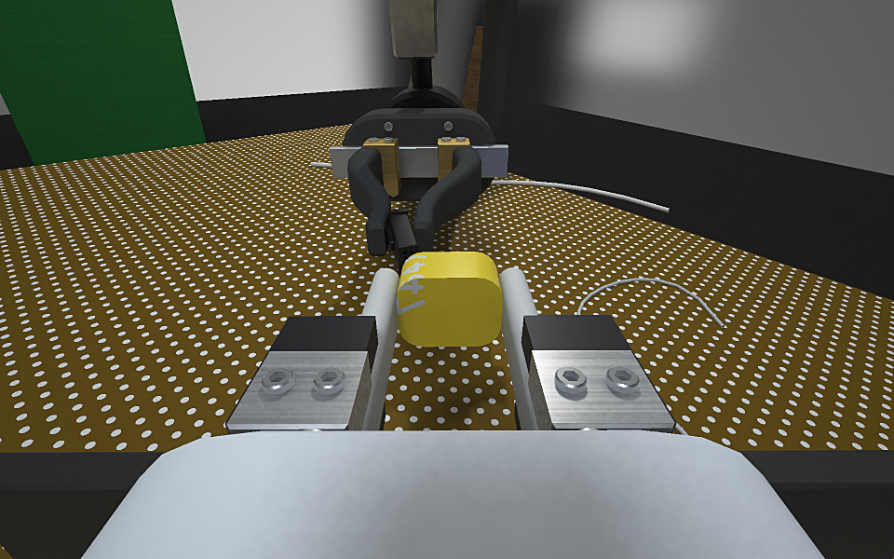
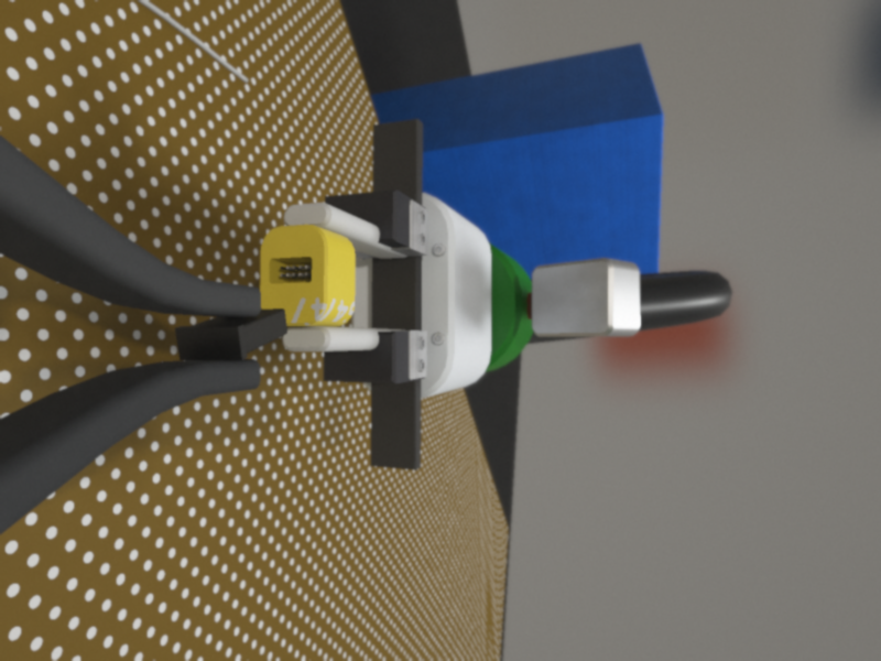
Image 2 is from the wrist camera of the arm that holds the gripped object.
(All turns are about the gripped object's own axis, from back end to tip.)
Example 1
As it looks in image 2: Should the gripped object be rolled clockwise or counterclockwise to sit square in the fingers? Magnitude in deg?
1° clockwise
